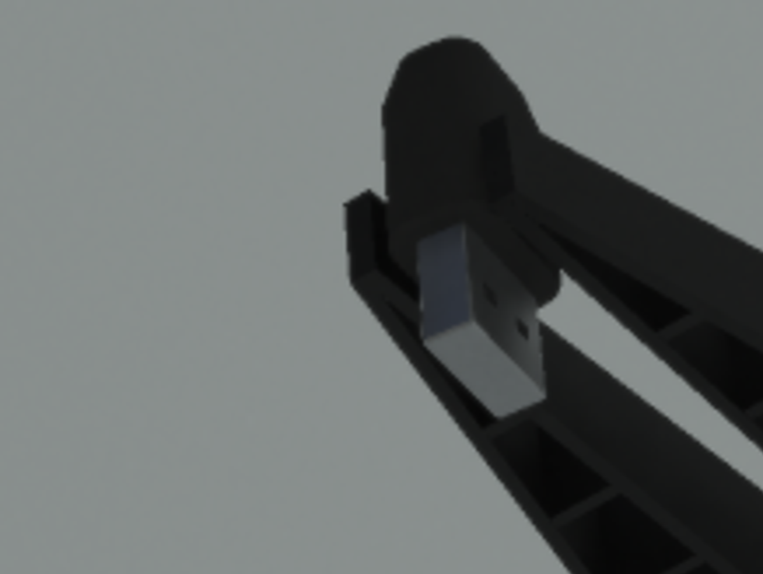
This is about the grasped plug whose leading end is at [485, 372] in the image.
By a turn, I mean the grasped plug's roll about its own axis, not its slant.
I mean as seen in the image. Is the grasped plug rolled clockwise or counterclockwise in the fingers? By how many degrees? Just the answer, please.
Clockwise, 7°
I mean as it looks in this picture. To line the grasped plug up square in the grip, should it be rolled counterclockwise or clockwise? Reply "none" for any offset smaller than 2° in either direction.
Counterclockwise
